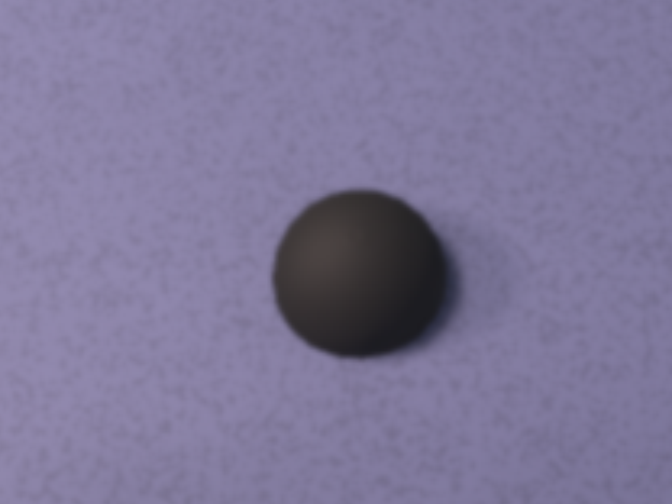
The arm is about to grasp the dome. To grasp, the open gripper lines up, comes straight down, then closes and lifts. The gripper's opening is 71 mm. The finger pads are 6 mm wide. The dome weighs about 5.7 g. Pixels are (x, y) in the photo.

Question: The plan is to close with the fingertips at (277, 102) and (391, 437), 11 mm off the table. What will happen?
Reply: It slips out of the fingers as they lift.
